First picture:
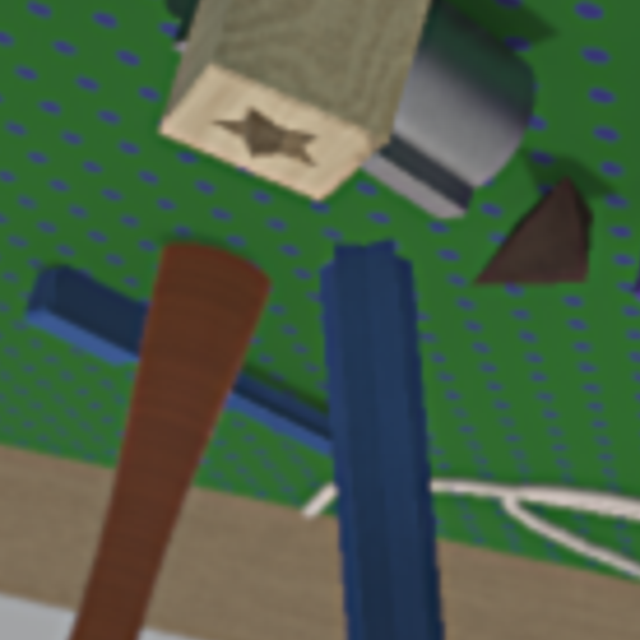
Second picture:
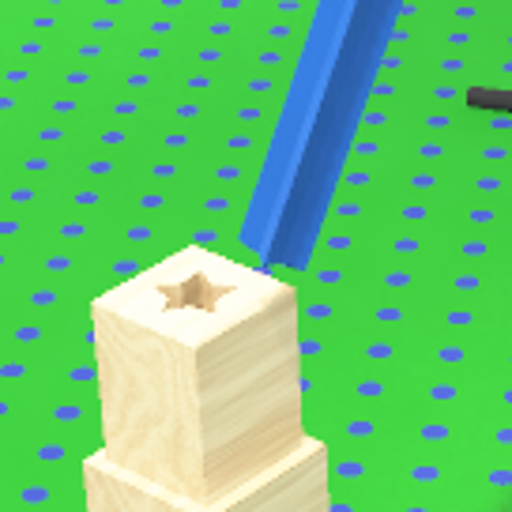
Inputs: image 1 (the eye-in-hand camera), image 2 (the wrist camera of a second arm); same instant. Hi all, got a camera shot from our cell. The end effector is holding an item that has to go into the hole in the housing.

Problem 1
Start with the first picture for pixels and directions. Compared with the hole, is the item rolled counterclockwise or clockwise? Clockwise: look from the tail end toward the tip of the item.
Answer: counterclockwise

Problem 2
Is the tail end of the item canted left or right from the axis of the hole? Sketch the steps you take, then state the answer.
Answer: Tip at x=364, y=253
30 mm back along its center line: x=391, y=584
If it were straight, that would be at x=271, y=576
The difference has a component of 115.8 px right
At about 11.86 px/mm, that's 115.8 / 11.86 = 9.8 mm
Its tail end leans asin(9.8 / 30) = 19° that way, so its tip points left
=> right

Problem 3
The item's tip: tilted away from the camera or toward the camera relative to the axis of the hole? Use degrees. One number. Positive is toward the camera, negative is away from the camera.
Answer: -5

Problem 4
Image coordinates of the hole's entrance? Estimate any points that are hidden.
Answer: x=269, y=138

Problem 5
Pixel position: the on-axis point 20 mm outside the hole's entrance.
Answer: x=205, y=348

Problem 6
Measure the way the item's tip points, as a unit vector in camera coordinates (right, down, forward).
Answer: [-0.08, -0.97, 0.23]

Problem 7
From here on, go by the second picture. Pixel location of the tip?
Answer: x=274, y=253

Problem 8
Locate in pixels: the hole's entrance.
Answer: x=193, y=292

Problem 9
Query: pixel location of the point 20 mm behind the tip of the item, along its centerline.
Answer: x=327, y=103

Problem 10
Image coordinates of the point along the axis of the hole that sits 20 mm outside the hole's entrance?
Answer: x=182, y=134

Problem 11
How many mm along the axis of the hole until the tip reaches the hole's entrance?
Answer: 7.6 mm

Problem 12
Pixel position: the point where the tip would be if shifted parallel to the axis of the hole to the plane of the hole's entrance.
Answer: x=277, y=312

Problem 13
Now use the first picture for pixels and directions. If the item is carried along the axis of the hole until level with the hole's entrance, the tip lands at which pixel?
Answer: x=387, y=176

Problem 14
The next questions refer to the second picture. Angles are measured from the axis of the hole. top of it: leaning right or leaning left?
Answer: right

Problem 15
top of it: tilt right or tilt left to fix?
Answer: left
